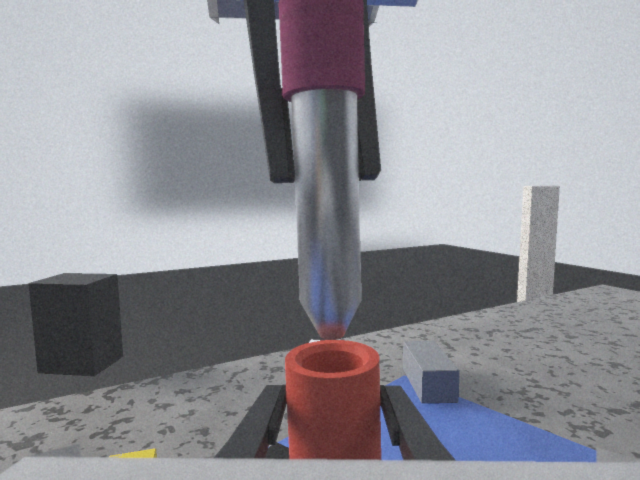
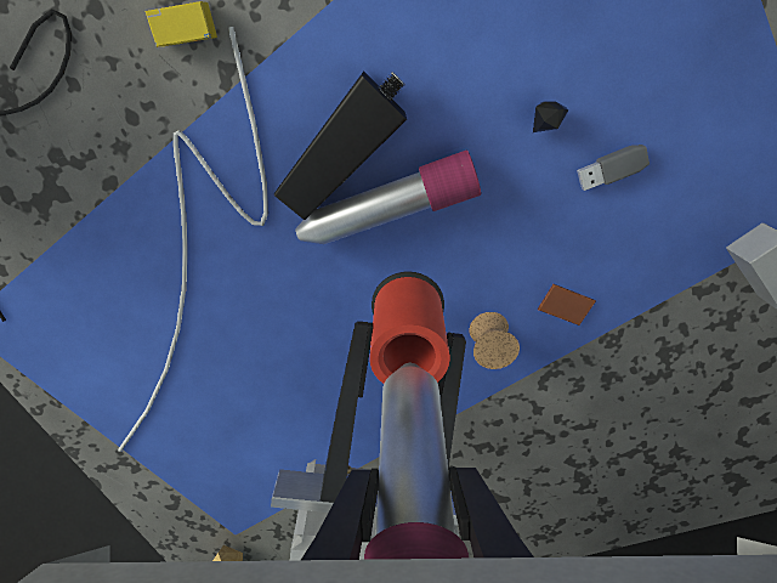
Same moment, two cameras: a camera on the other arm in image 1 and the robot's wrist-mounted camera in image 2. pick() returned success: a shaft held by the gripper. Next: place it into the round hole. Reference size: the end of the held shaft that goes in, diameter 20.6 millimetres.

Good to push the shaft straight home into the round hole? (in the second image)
Yes. It's lined up and straight, so push it straight in.

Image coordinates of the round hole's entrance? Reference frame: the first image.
(332, 356)

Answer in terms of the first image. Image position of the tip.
(331, 335)

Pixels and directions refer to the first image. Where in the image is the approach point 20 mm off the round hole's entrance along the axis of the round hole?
(330, 299)

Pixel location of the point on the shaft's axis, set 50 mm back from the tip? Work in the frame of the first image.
(326, 186)

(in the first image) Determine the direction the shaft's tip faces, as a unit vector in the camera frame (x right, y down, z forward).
[0.04, 0.99, 0.12]

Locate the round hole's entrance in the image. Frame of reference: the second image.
(409, 359)

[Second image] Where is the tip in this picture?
(410, 371)

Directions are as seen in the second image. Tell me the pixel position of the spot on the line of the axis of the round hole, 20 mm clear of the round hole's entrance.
(410, 390)

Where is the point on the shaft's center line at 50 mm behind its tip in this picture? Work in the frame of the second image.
(413, 470)

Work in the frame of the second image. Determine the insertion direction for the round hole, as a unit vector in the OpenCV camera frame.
[0.02, -0.45, 0.89]

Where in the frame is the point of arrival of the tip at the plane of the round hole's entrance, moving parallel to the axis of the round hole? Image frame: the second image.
(409, 360)

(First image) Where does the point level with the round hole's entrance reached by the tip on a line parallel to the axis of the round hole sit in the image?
(332, 356)
